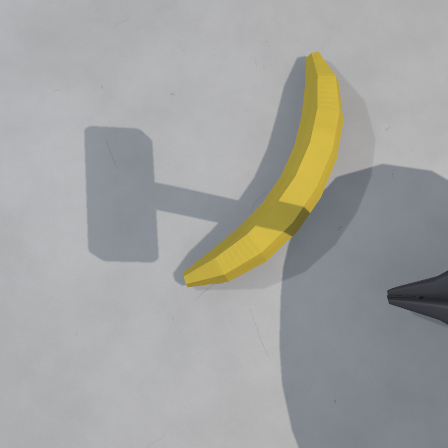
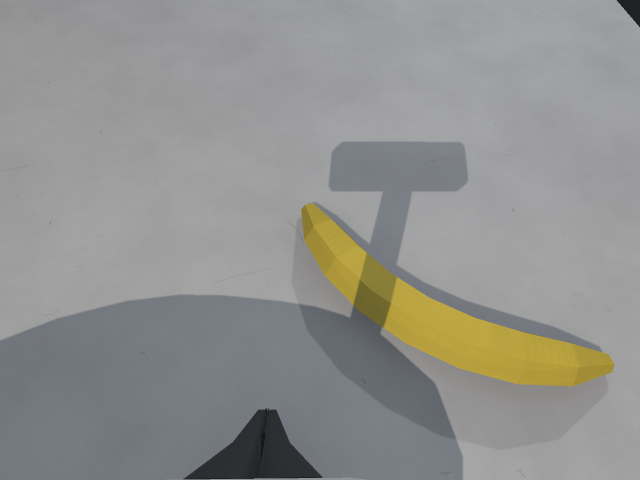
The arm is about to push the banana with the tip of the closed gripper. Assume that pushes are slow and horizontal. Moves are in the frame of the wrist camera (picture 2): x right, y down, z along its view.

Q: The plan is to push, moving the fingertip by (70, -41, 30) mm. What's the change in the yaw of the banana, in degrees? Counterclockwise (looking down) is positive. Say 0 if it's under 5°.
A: 0

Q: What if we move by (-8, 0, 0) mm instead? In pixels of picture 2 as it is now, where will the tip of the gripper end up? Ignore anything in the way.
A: (247, 426)
